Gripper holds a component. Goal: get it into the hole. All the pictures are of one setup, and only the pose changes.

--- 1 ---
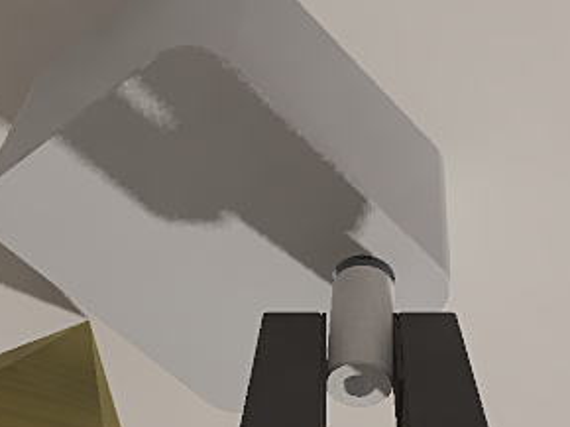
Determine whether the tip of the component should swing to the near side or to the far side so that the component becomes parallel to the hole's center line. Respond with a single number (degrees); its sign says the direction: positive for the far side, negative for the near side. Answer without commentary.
-0.2

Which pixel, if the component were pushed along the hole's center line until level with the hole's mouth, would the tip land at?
(363, 278)

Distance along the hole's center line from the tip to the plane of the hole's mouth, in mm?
2.5 mm

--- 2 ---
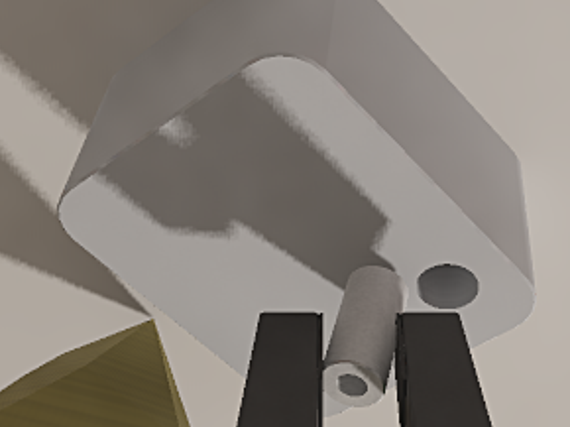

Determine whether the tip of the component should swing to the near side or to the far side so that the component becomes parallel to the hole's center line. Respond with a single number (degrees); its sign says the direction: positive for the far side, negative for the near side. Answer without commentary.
-0.5

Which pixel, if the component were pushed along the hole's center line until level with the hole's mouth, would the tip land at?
(377, 284)

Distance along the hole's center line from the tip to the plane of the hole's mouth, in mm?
1.0 mm
